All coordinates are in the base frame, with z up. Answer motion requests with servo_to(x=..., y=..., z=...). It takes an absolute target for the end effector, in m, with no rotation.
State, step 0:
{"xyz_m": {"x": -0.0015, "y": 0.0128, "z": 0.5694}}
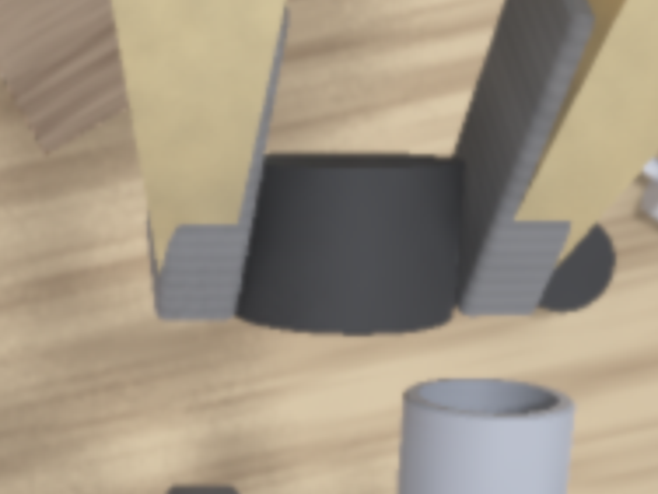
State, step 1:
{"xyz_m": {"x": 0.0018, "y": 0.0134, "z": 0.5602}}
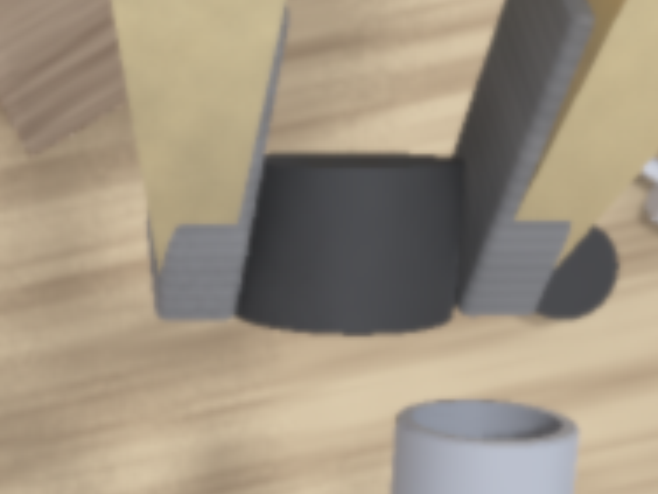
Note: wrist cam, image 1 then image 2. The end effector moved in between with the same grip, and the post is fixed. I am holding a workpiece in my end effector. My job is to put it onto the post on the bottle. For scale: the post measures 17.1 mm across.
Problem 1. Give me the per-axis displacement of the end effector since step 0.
{"x": 0.0033, "y": 0.0006, "z": -0.0092}
